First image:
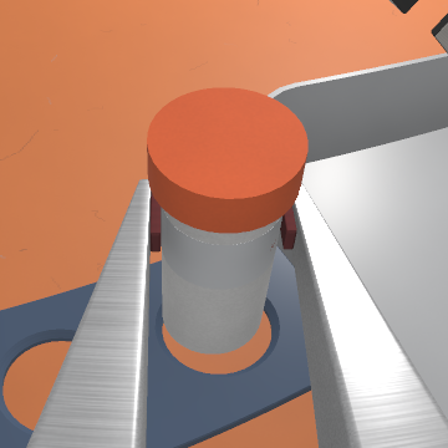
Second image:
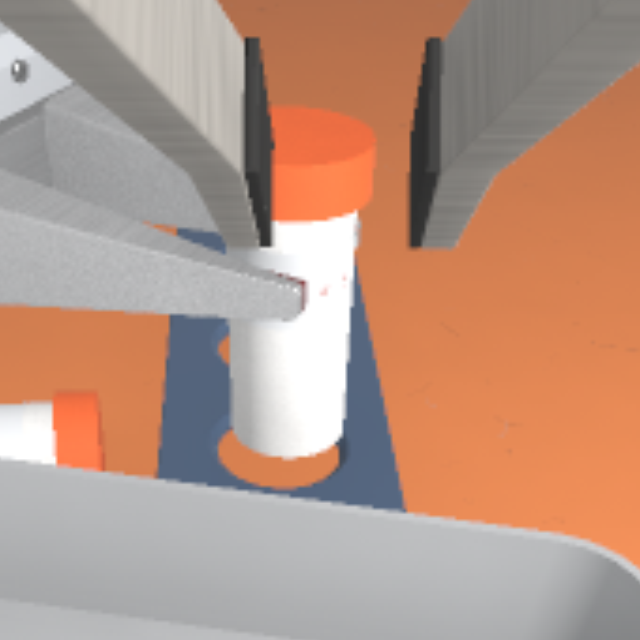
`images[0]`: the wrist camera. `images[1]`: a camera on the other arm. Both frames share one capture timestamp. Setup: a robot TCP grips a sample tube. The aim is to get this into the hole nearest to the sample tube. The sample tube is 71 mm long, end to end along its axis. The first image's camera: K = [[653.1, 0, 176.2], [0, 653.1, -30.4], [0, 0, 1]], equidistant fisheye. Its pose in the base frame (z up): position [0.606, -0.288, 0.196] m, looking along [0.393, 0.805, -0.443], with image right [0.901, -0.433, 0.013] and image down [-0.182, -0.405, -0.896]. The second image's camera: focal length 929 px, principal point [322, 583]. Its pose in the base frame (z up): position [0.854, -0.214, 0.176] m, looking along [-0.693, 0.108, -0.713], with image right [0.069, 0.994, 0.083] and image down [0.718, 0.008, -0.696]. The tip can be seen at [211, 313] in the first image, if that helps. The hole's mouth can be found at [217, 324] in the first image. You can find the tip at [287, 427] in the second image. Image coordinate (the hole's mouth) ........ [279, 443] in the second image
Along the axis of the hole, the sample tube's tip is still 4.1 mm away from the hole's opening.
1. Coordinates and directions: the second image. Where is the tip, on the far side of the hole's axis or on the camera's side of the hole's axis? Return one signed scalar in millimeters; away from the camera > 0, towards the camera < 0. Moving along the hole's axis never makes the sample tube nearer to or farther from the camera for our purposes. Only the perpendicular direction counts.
+1.2

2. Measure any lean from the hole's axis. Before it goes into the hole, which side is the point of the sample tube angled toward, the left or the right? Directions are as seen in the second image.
It's angled toward the right.

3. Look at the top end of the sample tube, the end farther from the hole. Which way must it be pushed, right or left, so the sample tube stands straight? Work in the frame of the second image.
Right

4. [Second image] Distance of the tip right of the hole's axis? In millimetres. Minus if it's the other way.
+1.9

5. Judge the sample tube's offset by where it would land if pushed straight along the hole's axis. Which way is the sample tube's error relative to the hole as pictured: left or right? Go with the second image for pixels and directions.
Right

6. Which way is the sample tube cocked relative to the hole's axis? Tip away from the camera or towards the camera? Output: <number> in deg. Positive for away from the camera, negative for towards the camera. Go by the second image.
-1

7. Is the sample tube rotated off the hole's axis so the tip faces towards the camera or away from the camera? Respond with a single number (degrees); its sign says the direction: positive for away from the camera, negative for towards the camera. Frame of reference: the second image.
-1
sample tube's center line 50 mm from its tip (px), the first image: [222, 203]
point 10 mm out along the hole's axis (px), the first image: [219, 306]
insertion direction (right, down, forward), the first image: [-0.01, 0.90, 0.44]
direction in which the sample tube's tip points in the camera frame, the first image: [-0.01, 0.87, 0.49]
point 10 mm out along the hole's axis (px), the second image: [281, 410]
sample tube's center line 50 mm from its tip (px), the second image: [290, 236]
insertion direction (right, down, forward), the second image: [-0.08, 0.70, 0.71]
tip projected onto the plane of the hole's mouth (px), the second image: [286, 440]
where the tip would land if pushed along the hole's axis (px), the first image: [211, 321]
